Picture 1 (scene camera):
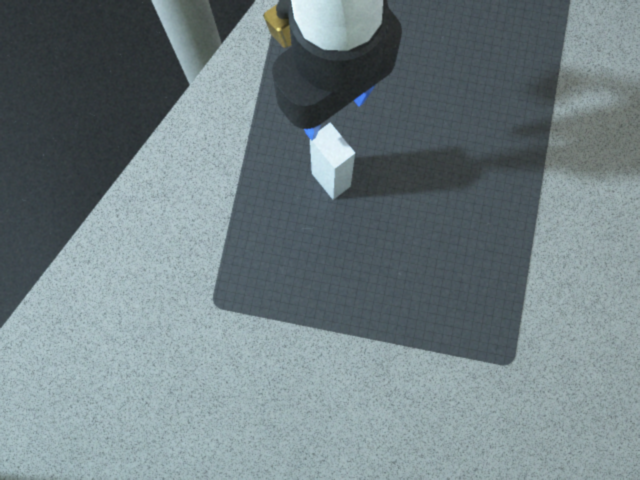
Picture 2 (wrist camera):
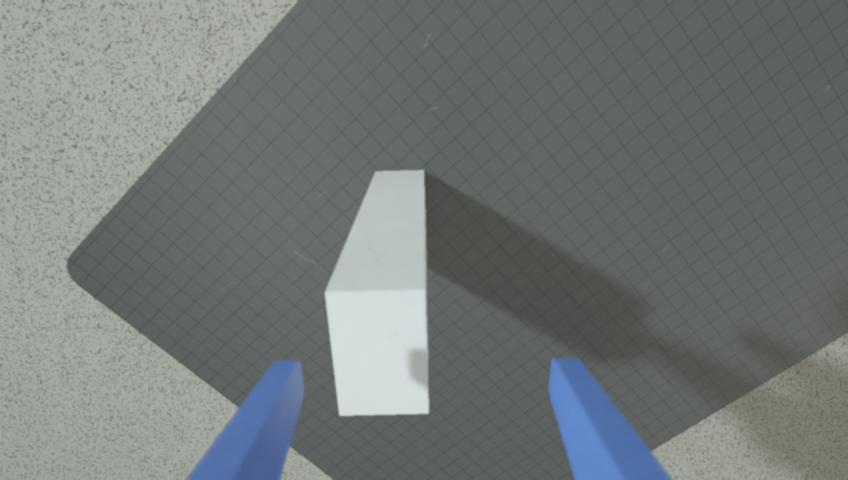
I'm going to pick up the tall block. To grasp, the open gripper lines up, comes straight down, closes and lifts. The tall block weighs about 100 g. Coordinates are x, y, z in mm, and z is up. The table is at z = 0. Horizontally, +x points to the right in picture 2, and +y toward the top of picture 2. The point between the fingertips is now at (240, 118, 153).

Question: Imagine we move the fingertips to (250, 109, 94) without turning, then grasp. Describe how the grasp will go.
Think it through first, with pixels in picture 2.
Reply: Open fingertips: (381, 284) and (534, 283)
Their height above the table: 94 mm
Way in: a finger hits the tall block at (357, 354).
Answer: A finger hits the tall block on the way in.

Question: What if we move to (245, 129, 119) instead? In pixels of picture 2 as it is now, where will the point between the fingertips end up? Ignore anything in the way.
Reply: (445, 257)

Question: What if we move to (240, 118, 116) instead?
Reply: (425, 288)
